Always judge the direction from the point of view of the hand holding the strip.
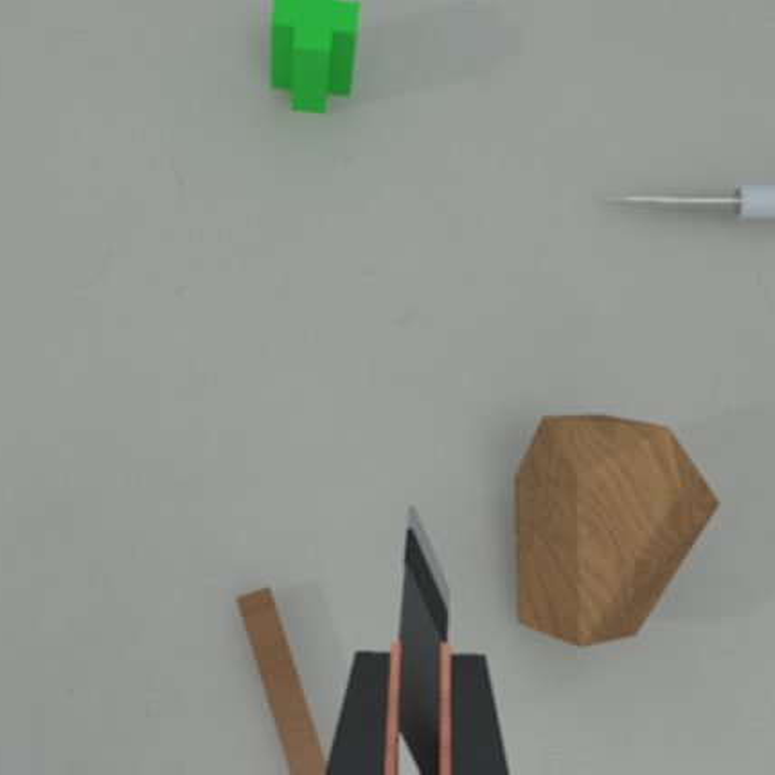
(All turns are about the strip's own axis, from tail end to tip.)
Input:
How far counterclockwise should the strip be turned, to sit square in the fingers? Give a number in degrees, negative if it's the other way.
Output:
-19
